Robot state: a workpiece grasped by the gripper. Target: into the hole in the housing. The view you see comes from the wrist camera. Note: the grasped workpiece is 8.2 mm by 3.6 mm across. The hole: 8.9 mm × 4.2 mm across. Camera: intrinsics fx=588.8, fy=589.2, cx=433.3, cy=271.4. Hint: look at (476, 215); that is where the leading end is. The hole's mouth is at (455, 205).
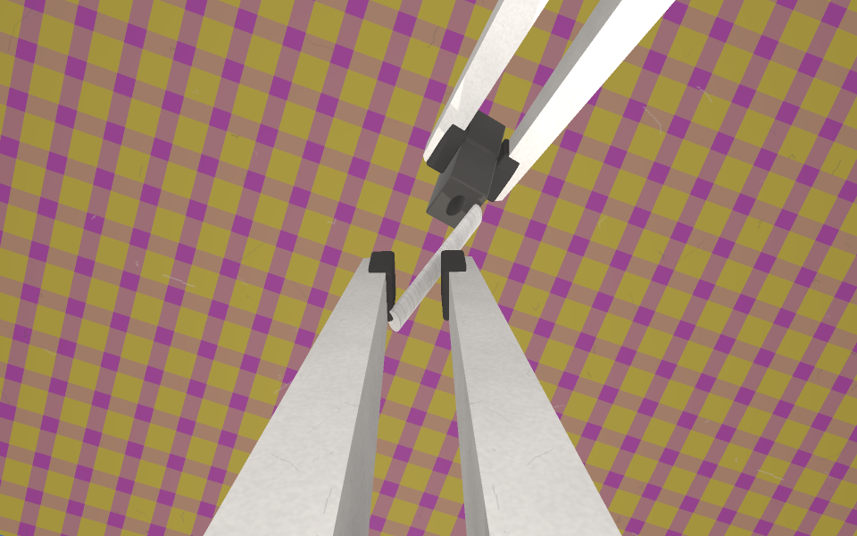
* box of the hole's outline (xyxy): [446, 195, 465, 215]
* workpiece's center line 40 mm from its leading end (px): (399, 314)
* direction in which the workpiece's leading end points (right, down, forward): [0.51, -0.66, 0.55]
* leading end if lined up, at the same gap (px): (454, 208)
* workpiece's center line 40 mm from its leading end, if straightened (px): (447, 324)
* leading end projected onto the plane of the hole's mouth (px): (477, 212)

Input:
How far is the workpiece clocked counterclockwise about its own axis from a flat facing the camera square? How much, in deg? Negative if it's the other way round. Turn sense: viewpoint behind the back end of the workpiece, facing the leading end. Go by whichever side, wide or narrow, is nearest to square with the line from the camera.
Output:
24

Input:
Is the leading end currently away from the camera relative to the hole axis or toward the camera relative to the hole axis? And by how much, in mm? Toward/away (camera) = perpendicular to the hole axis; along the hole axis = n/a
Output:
away, 0.3 mm

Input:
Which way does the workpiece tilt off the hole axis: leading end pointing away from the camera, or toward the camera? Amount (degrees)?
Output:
toward, 6°

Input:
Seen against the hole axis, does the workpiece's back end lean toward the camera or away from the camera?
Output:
away

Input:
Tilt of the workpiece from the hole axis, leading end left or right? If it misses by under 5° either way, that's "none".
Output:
right

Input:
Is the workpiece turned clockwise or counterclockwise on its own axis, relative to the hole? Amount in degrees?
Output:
counterclockwise, 27°

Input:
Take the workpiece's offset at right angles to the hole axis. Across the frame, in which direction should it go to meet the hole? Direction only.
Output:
left

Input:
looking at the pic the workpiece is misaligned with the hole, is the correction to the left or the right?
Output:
to the left
